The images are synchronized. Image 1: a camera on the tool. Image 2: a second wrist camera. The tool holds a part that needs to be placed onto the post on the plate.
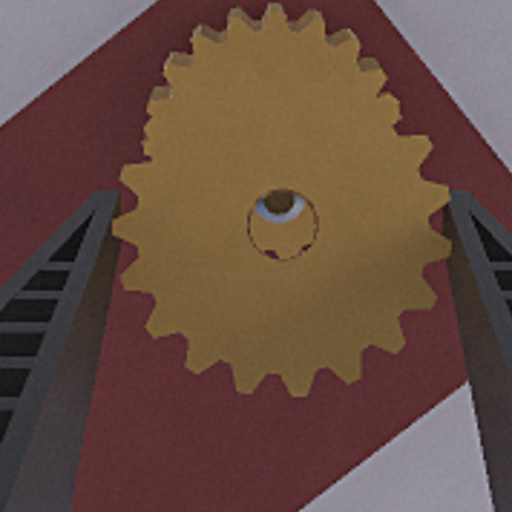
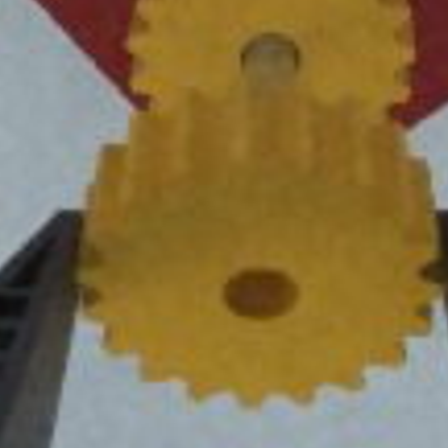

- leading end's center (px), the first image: (282, 225)
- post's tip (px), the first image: (279, 199)
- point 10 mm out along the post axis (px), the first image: (280, 219)
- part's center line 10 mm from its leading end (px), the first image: (282, 224)
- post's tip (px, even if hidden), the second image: (264, 199)
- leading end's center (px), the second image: (260, 205)
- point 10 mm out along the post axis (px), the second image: (262, 246)
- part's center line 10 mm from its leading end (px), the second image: (260, 273)
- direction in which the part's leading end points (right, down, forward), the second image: [0.00, -0.64, 0.77]
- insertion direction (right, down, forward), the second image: [0.02, -0.42, 0.91]
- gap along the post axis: 5 mm
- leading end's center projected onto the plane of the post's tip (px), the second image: (261, 183)
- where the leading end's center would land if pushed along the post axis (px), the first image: (281, 215)
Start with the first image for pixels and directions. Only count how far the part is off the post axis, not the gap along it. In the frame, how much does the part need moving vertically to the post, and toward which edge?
2 mm, toward the top edge
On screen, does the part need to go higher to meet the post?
Yes
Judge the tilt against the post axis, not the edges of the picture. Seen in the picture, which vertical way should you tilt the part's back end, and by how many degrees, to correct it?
Down, 15°
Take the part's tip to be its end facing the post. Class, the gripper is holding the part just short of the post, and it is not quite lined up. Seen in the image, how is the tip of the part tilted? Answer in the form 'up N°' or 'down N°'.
down 15°
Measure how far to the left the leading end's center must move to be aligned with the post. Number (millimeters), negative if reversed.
0
